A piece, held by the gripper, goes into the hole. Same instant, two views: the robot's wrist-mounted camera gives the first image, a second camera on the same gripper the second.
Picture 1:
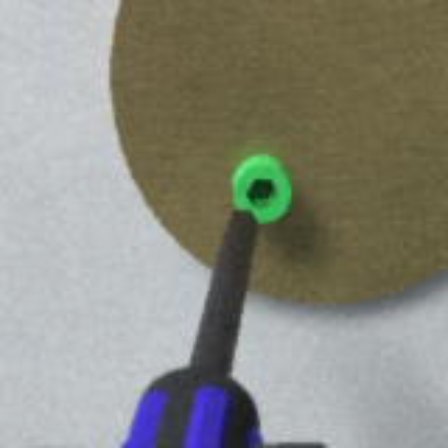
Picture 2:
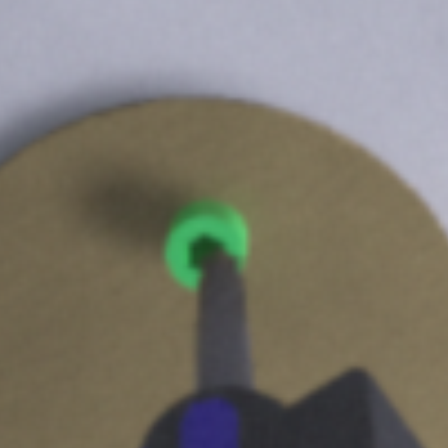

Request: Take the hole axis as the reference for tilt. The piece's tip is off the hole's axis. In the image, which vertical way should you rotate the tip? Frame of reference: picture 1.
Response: Down
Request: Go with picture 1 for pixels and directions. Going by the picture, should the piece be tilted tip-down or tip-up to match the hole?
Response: tip-down
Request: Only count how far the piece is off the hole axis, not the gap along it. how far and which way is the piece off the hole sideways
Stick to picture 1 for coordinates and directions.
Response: 4.4 mm left
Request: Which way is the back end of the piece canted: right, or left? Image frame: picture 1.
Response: It's canted left.
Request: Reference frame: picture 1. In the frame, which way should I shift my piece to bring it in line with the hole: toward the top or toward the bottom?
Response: top
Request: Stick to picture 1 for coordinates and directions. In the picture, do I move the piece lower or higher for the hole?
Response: Move it higher in the picture.
